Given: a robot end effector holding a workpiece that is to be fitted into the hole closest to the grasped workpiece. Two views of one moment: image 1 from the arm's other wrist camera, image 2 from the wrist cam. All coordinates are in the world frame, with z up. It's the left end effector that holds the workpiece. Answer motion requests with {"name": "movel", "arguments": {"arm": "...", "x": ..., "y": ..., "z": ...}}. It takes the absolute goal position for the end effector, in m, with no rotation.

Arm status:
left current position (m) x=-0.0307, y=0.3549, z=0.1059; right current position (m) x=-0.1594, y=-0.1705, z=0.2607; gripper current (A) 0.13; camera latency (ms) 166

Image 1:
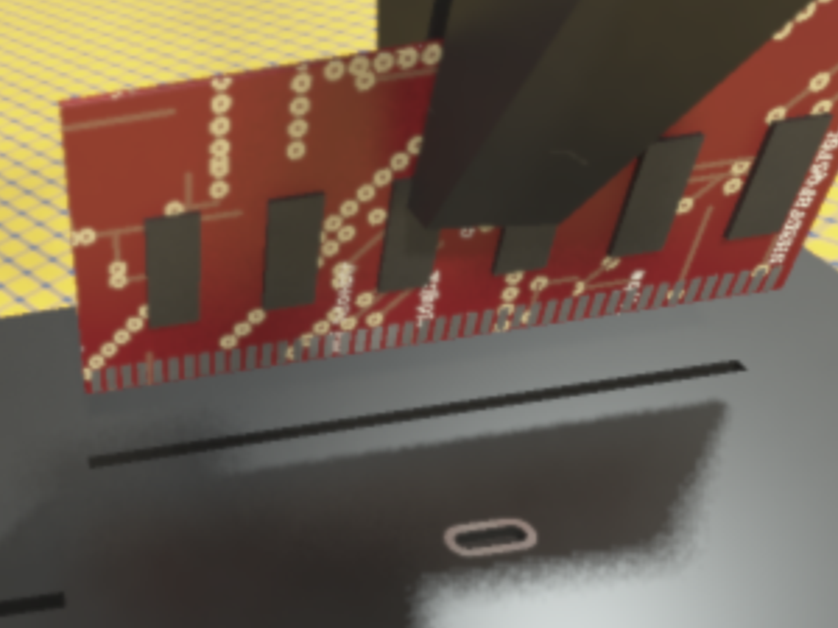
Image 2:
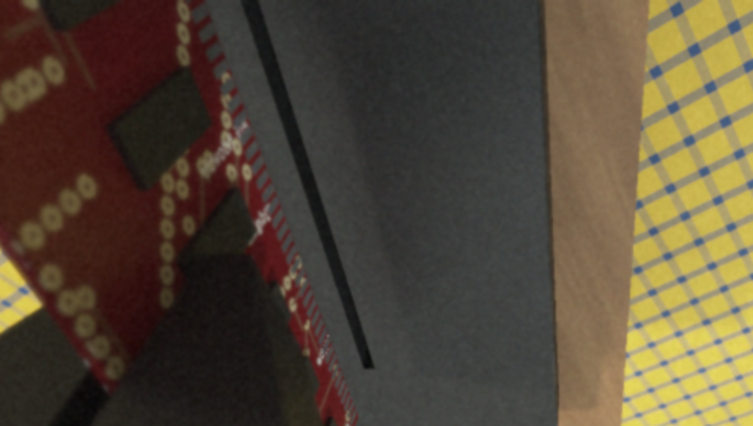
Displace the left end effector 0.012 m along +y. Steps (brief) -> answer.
Now at x=-0.0307, y=0.3549, z=0.1059
Move by x=0.0000, y=0.0120, z=0.0000
x: -0.0307 + 0.0000 = -0.0307
y: 0.3549 + 0.0120 = 0.3669
z: 0.1059 + 0.0000 = 0.1059
Final answer: {"name": "movel", "arguments": {"arm": "left", "x": -0.0307, "y": 0.3669, "z": 0.1059}}
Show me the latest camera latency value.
166 ms
